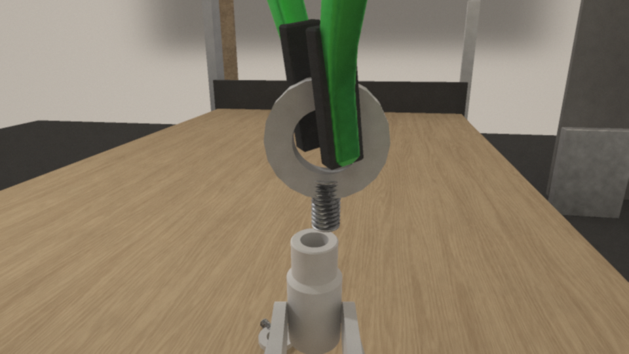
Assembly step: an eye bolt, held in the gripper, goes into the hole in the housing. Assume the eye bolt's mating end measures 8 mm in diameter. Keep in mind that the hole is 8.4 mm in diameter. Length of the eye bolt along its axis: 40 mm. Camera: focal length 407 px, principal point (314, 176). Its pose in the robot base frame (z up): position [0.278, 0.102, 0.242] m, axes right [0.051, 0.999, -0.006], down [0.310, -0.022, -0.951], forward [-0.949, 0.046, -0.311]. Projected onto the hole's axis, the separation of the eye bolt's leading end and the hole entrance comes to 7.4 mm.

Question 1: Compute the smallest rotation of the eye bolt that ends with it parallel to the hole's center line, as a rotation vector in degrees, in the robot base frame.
[0, 0, 0]

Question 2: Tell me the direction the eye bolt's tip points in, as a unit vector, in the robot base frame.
[-0.09, 0.00, -1.00]

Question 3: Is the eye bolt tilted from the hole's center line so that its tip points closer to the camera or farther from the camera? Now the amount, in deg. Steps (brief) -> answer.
If it were straight, the eye bolt would be seen about 60° from end-on
It's seen about 60° from end-on
Its rear end leans 60 - 60 = 0°
Final answer: 0 degrees

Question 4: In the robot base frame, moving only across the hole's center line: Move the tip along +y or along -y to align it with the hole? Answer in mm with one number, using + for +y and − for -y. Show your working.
Move right ≈ -3.1 mm, along [0.07, 1.00, -0.01]
Move farther from the camera ≈ 4.6 mm, along [-0.99, 0.07, 0.09]
y: -3.1 × 1.0 + 4.6 × 0.07 = -2.8 mm
Final answer: -2.8

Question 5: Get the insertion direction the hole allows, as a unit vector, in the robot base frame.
[-0.09, 0.00, -1.00]

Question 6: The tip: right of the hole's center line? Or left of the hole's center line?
Right

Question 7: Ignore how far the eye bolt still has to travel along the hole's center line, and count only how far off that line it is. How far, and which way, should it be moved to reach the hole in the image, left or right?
3.1 mm left

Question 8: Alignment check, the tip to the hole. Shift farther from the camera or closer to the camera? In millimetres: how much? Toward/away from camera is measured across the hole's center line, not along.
Farther, 4.6 mm

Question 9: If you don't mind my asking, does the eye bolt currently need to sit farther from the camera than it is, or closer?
farther

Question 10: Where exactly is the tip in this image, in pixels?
(325, 225)

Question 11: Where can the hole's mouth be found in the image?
(314, 239)

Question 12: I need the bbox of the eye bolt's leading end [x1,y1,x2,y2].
[311, 218, 339, 232]

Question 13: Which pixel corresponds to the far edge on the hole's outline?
(314, 232)

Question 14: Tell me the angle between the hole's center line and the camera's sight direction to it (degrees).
58 degrees

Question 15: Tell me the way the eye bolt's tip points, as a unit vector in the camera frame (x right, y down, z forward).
[0.00, 0.92, 0.39]

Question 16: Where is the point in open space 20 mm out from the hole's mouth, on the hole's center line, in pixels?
(314, 176)

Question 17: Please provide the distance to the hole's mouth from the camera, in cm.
12.0 cm

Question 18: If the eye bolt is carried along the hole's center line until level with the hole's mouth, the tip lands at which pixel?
(325, 248)

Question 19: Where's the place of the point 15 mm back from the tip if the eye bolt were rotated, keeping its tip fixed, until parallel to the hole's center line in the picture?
(326, 175)
